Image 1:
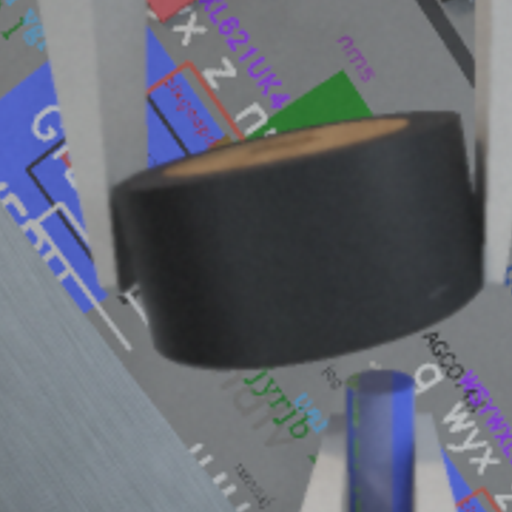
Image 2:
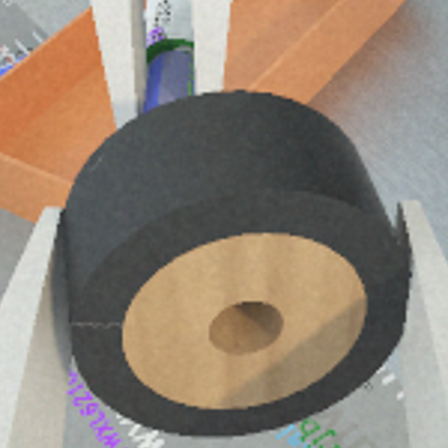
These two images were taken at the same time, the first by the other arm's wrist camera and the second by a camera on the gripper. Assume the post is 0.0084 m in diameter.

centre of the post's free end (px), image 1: [380, 381]
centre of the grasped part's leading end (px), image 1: [319, 307]
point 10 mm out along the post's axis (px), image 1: [379, 301]
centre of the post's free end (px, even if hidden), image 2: [165, 172]
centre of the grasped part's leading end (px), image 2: [218, 219]
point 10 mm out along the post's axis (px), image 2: [161, 220]
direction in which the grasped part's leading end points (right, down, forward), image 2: [-0.20, -0.65, 0.74]
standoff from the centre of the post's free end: 9 mm
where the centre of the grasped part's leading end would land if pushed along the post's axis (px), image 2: [218, 175]
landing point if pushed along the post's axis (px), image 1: [321, 379]

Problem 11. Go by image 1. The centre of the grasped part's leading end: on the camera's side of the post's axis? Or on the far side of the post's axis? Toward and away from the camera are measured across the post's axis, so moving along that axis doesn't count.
far side

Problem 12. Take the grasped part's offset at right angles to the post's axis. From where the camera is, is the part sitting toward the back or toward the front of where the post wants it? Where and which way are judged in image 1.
back

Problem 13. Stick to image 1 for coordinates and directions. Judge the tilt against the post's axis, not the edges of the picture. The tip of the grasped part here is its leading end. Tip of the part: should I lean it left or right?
Left.

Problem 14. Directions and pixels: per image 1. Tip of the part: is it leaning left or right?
Right.

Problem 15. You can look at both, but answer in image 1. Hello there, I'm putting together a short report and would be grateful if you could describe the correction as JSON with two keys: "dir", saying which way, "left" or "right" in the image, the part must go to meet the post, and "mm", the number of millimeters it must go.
{"dir": "right", "mm": 7}
